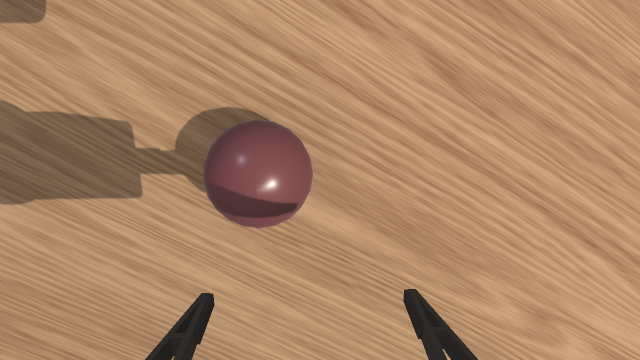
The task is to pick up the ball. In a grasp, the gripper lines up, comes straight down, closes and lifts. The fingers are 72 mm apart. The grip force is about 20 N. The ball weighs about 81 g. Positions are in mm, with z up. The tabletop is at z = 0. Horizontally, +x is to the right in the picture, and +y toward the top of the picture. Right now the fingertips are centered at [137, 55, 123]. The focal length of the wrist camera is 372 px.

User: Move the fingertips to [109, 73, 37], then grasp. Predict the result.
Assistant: It's held firmly, and lifts cleanly.
